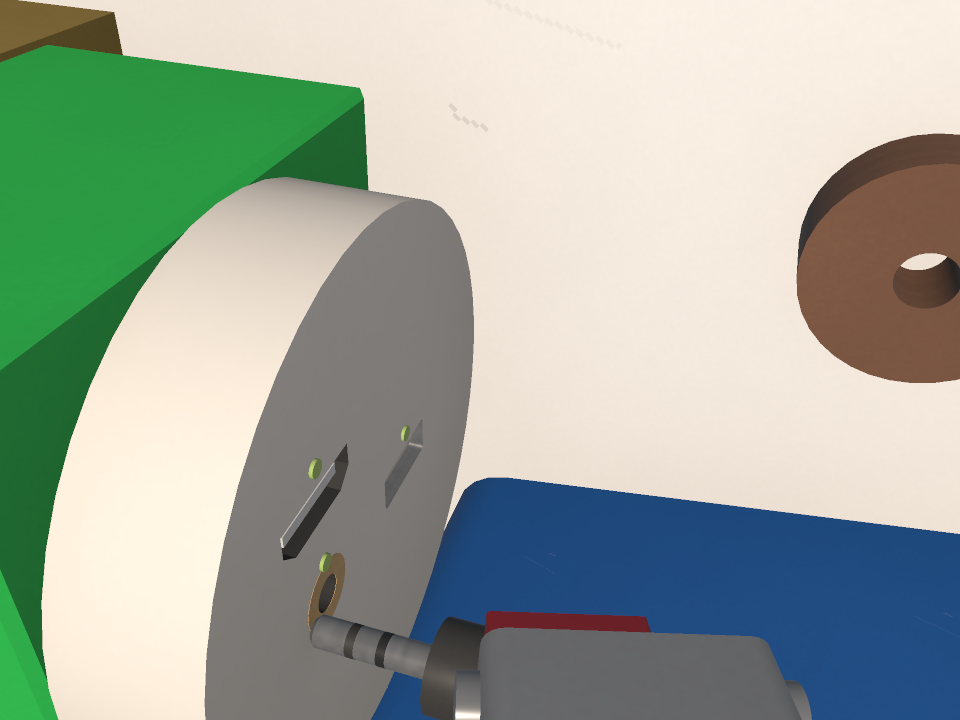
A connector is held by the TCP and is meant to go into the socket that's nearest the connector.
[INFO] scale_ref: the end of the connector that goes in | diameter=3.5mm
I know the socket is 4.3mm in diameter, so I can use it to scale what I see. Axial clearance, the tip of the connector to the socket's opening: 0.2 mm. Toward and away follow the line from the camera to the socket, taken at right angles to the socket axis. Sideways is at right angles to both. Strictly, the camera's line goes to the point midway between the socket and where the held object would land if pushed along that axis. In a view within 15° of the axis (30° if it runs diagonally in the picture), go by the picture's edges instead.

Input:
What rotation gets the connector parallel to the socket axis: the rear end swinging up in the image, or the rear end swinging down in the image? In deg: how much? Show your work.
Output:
Leading end at [315, 629]
10 mm back along its center line: [402, 654]
If it were straight, that would be at [403, 656]
The difference has a component of 1.3 px up in the image
At about 10.3 px/mm, that's 1.3 / 10.3 = 0.1 mm
Its rear end leans asin(0.1 / 10) = 1° that way, so its leading end points down in the image
=> down, 1°
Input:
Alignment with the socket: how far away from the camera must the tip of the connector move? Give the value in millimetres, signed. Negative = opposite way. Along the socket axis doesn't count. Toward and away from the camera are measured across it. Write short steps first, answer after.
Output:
Leading end at [315, 629], socket at [327, 593]
Gap along the axis ≈ 0.2 mm
Pushed straight in, it lands at [313, 629]
Its miss has a component of 1.8 px closer to the camera
Scale that way ≈ 3.15 px/mm
Offset = 1.8 / 3.15 = 0.6 mm
=> 0.6
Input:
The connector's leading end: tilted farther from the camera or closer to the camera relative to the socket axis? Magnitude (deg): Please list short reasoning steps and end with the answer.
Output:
Leading end at [315, 629]
10 mm back along its center line: [402, 654]
If it were straight, that would be at [403, 656]
The difference has a component of 1.2 px closer to the camera
At about 2.35 px/mm, that's 1.2 / 2.35 = 0.5 mm
Its rear end leans asin(0.5 / 10) = 3° that way, so its leading end points farther from the camera
=> farther, 3°
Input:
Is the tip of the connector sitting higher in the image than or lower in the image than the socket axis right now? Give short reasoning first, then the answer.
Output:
Leading end at [315, 629], socket at [327, 593]
Gap along the axis ≈ 0.2 mm
Pushed straight in, it lands at [313, 629]
Its miss has a component of 38.5 px down in the image
Scale that way ≈ 9.86 px/mm
Offset = 38.5 / 9.86 = 3.9 mm
=> lower
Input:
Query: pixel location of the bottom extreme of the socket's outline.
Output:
[320, 612]
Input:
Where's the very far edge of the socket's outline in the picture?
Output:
[333, 595]
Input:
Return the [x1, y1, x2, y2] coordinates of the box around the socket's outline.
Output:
[318, 573, 335, 613]
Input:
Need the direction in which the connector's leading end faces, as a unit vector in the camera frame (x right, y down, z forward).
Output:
[-0.94, -0.17, 0.28]
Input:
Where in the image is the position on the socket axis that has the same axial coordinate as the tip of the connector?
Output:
[329, 593]
